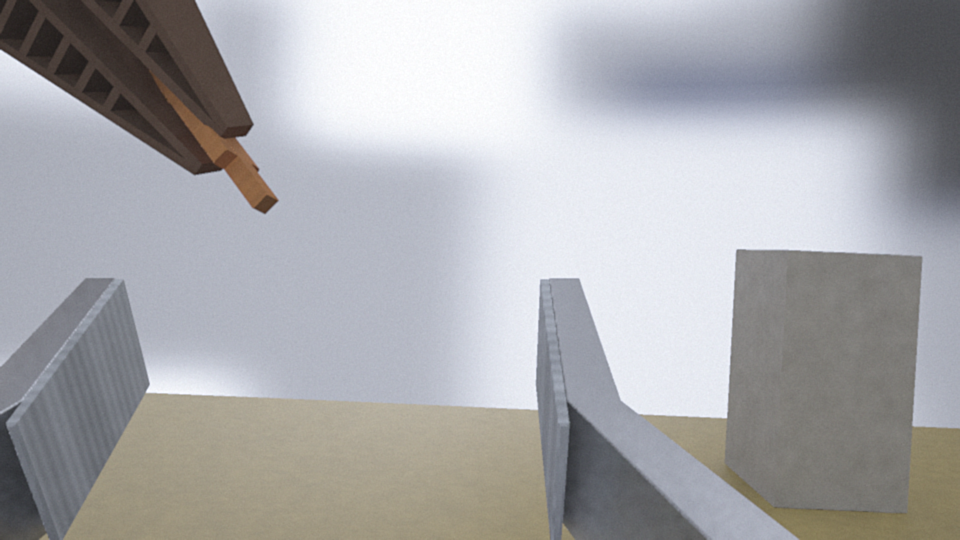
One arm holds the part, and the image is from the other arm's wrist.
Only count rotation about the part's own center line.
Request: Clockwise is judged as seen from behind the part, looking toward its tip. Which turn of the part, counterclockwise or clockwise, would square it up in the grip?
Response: clockwise
